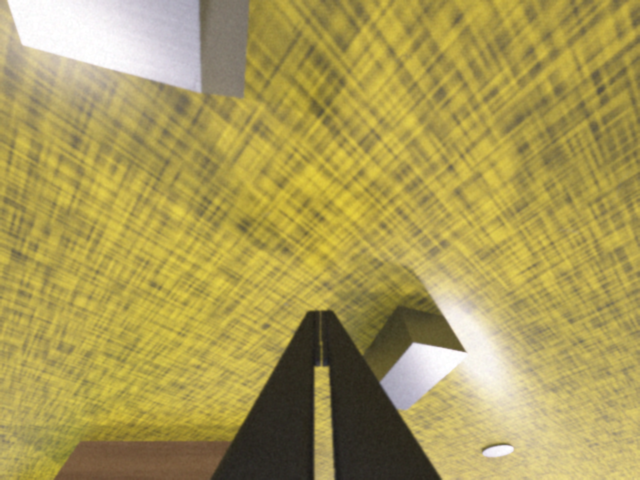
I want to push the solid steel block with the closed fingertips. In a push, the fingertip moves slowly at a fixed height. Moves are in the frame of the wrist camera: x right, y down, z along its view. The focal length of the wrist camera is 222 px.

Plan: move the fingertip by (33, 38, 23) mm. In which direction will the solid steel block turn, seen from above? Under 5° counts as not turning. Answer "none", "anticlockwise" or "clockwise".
anticlockwise

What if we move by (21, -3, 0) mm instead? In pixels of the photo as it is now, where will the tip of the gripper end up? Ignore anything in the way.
(376, 304)

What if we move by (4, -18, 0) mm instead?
(330, 266)

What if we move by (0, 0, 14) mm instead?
(320, 302)

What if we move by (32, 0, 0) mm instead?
(405, 312)

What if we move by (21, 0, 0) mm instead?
(375, 312)

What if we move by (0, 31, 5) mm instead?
(320, 386)
